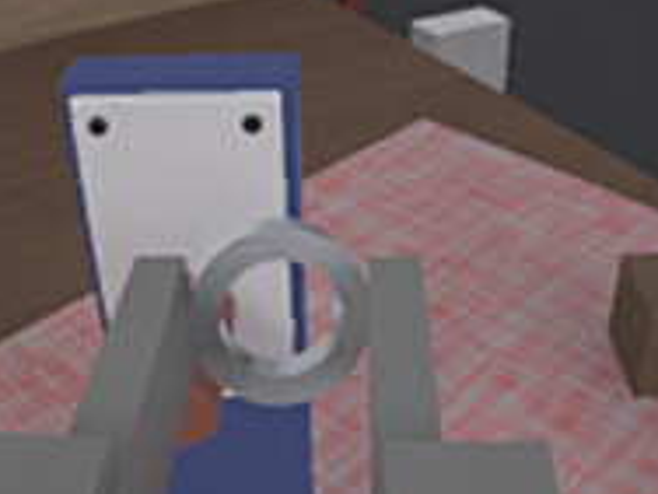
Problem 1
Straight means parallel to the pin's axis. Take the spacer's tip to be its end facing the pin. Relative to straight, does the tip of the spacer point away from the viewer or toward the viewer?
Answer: away
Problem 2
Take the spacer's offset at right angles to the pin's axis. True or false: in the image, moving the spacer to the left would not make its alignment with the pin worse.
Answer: True
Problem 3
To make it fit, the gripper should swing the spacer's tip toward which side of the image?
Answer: Right
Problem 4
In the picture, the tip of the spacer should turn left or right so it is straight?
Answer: right
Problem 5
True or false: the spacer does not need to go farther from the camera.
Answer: False
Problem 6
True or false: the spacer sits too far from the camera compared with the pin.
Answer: False
